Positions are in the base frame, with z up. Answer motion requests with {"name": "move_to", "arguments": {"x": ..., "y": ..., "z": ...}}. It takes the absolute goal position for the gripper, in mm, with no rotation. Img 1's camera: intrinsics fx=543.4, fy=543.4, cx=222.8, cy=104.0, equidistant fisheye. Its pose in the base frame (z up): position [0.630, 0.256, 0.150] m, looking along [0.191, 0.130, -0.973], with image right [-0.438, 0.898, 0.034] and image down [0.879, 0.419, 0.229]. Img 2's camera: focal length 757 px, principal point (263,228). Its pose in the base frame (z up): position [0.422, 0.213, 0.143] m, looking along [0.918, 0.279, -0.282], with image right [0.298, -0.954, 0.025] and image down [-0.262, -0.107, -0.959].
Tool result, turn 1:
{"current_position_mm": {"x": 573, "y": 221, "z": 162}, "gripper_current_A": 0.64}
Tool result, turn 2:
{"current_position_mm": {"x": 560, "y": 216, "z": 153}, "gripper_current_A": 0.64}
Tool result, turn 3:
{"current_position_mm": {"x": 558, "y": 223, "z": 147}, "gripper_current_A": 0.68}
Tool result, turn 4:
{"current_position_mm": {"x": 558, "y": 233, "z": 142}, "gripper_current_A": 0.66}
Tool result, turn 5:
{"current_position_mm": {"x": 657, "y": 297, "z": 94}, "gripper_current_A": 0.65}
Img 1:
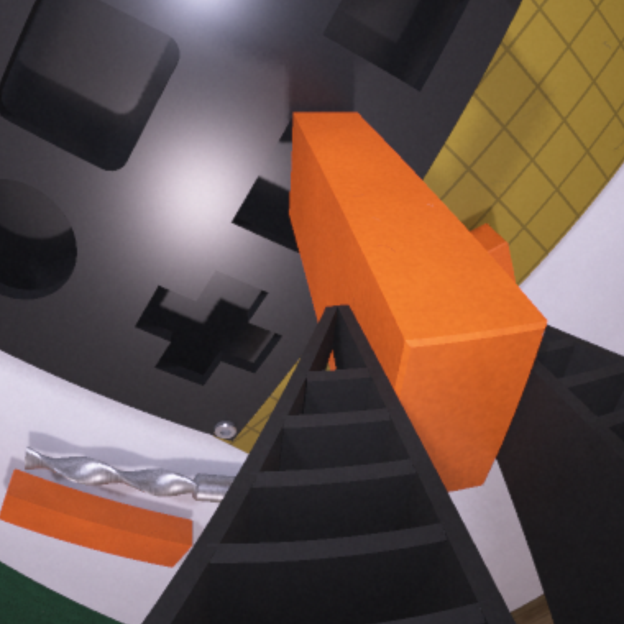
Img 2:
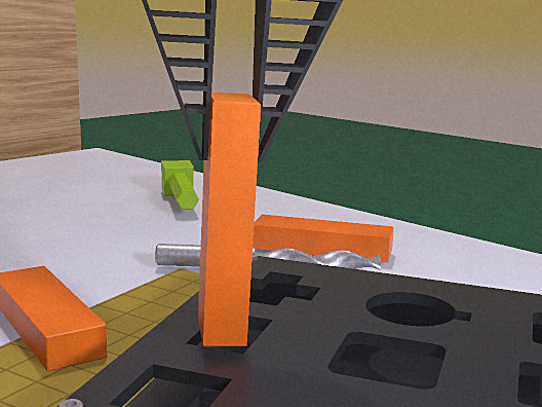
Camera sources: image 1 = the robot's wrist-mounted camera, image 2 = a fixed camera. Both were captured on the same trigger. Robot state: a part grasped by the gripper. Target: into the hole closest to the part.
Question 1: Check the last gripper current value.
0.65 A

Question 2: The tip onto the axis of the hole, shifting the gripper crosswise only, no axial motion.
{"name": "move_to", "arguments": {"x": 665, "y": 296, "z": 94}}

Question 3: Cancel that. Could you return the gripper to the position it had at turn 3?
{"name": "move_to", "arguments": {"x": 558, "y": 223, "z": 147}}
